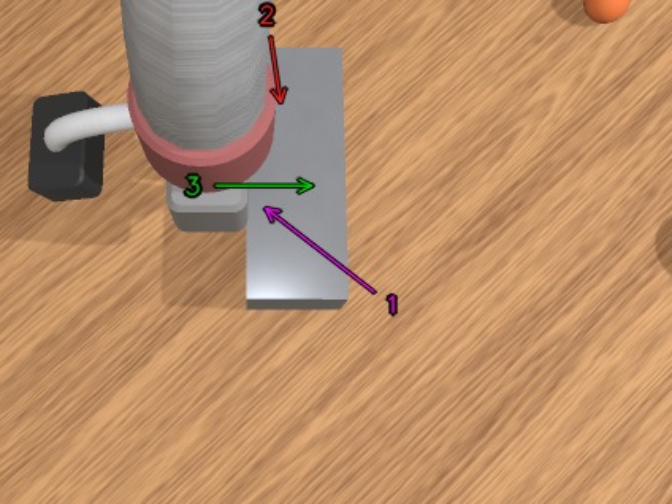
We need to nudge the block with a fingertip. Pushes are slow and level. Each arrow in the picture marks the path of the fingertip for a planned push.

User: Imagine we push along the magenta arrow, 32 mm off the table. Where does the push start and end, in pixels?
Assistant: From [374, 292] to [266, 208]

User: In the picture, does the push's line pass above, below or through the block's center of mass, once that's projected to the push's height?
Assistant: Below it

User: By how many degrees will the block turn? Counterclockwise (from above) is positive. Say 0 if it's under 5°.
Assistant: -31
